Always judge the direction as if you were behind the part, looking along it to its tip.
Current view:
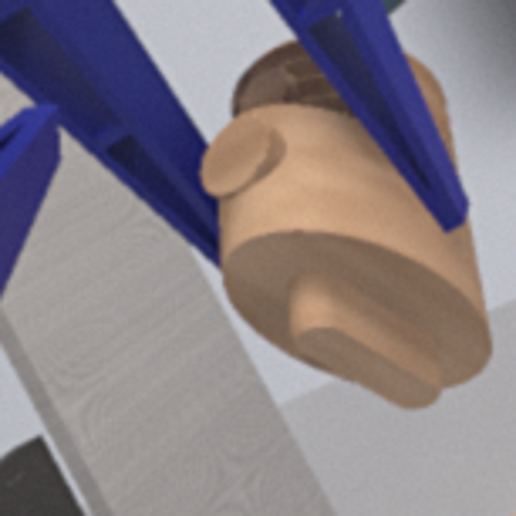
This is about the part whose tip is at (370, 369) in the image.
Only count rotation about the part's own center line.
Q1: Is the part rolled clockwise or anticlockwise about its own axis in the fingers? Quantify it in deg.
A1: Clockwise, 3 degrees
